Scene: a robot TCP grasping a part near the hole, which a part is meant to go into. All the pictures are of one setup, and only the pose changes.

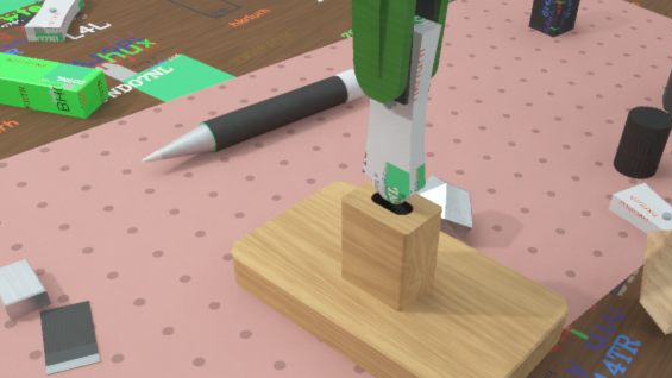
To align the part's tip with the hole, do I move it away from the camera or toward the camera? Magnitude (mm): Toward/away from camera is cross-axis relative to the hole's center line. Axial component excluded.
0.0 mm
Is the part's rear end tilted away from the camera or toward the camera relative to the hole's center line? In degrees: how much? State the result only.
0 degrees
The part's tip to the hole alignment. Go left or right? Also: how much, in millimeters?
0.0 mm
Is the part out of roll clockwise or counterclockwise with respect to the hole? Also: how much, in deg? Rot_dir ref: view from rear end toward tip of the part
0 degrees
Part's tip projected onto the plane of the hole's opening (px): [392, 203]
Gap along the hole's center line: 1.9 mm

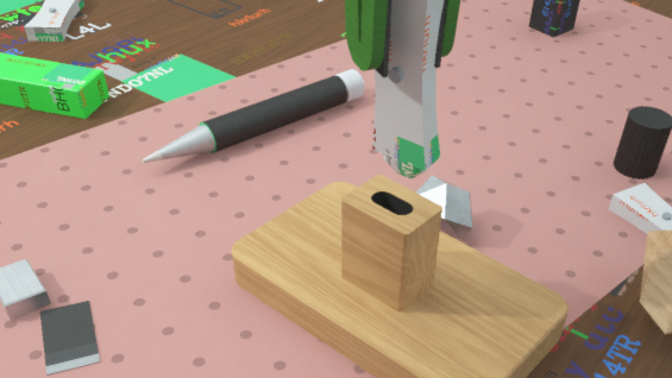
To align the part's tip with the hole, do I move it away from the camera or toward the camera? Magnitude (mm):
3.0 mm away
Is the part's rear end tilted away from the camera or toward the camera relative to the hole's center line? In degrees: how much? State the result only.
5 degrees toward
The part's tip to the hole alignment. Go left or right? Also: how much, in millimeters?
4.2 mm left
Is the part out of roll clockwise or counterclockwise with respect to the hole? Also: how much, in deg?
4 degrees counterclockwise
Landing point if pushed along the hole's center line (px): [403, 209]
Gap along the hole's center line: 15.0 mm

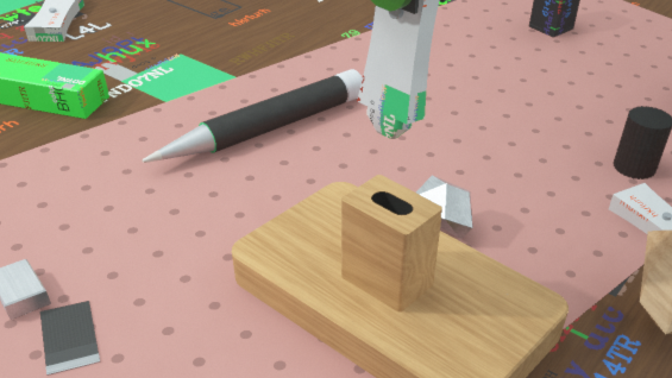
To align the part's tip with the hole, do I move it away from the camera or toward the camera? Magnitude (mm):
0.6 mm away
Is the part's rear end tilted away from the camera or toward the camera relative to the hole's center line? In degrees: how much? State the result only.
9 degrees away
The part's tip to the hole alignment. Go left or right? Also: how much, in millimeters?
3.0 mm right
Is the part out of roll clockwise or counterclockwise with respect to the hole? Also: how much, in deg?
2 degrees clockwise
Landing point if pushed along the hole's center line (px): [383, 203]
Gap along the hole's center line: 27.6 mm

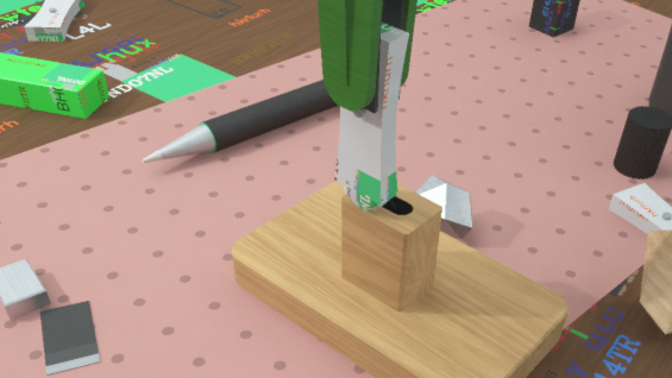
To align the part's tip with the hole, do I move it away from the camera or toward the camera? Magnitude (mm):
2.9 mm away
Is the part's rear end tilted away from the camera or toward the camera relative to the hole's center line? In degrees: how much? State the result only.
0 degrees
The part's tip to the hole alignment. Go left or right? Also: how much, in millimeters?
9.3 mm right
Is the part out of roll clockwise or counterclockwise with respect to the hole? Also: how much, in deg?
0 degrees
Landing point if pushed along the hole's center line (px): [365, 206]
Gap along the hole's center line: 0.2 mm

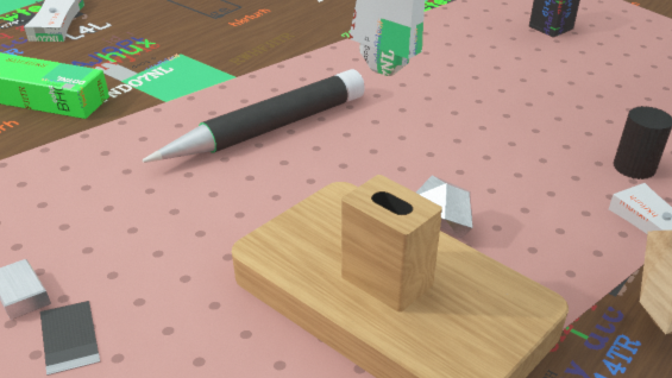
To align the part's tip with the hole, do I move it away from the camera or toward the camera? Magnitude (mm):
4.7 mm toward
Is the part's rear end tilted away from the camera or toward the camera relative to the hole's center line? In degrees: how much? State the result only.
6 degrees away
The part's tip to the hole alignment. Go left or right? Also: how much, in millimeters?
5.5 mm right
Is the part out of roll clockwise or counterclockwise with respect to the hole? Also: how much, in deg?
9 degrees counterclockwise
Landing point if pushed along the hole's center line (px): [376, 194]
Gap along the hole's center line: 46.2 mm

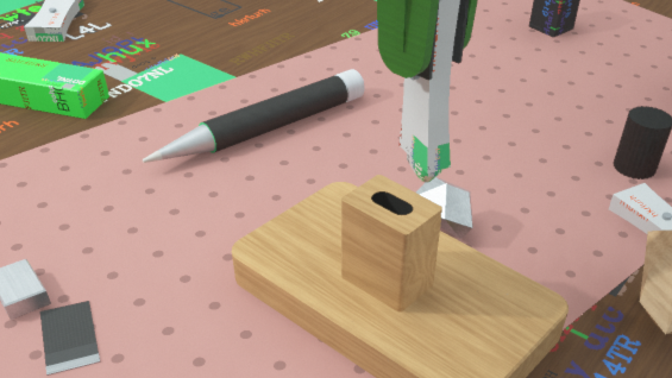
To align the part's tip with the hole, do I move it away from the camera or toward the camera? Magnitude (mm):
6.6 mm toward
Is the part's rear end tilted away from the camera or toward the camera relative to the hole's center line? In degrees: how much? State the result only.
3 degrees away
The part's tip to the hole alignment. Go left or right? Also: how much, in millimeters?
10.3 mm left
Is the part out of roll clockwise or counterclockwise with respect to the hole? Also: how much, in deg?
24 degrees clockwise
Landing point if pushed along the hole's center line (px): [422, 194]
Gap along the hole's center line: 7.5 mm

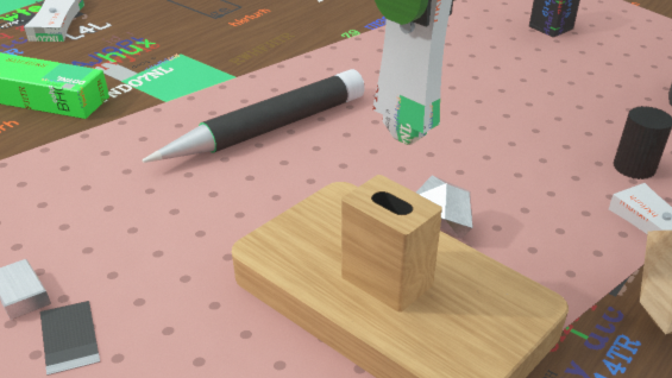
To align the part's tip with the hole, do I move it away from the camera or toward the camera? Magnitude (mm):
2.6 mm toward
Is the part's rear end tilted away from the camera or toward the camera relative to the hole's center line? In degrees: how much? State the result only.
3 degrees away
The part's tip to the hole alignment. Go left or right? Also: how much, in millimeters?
2.4 mm left
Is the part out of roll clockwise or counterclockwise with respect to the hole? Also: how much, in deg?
0 degrees
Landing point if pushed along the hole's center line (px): [399, 199]
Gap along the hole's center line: 24.0 mm

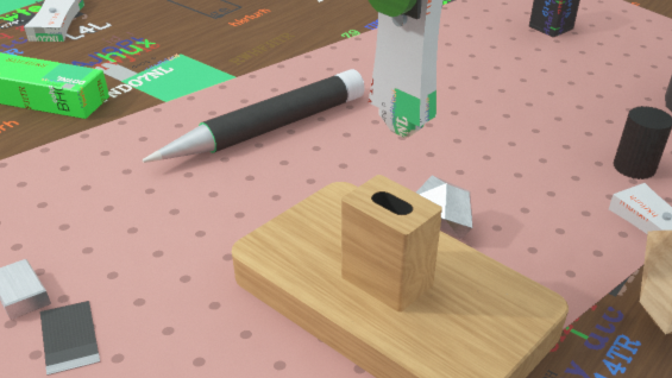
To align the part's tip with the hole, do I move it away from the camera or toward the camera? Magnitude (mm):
1.9 mm toward
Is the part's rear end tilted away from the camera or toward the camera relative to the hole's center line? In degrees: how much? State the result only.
0 degrees
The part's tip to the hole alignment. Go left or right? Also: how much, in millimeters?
1.3 mm left
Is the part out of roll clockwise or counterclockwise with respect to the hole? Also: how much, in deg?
0 degrees
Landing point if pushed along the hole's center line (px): [396, 200]
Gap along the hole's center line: 27.2 mm
